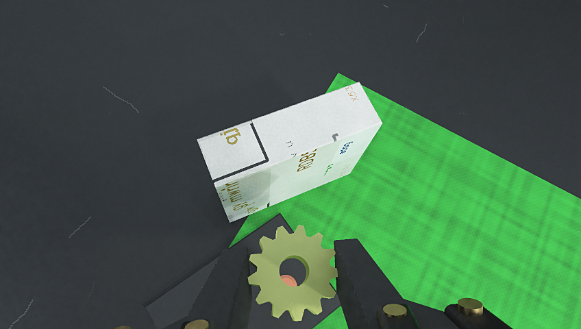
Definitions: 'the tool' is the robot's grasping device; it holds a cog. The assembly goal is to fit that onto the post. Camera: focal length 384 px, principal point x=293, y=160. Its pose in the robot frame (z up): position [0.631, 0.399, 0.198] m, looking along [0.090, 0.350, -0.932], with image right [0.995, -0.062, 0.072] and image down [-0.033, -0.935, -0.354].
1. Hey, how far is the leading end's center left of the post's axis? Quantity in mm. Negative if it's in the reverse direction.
-0.9
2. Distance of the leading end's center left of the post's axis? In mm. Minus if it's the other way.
-0.9
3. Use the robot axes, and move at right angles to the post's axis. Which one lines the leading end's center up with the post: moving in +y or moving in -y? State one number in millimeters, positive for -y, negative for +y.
3.4
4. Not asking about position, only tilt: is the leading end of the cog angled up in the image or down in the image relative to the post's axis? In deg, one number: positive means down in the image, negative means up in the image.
0.2
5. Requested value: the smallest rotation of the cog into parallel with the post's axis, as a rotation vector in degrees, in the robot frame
[0, -2, 0]
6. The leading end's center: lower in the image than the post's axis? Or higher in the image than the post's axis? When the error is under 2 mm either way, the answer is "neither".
higher
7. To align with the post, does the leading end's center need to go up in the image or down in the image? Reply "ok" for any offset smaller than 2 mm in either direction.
down
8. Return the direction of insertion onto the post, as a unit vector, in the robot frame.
[0.00, 0.00, -1.00]
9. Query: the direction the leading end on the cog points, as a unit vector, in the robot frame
[-0.03, 0.00, -1.00]
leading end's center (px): x=292, y=272
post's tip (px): x=285, y=286
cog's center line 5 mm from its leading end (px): x=293, y=271
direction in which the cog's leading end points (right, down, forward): [-0.11, 0.36, 0.93]
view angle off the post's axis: 4.0°
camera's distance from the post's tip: 15.7 cm
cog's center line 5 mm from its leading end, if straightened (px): x=293, y=271
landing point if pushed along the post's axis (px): x=288, y=277
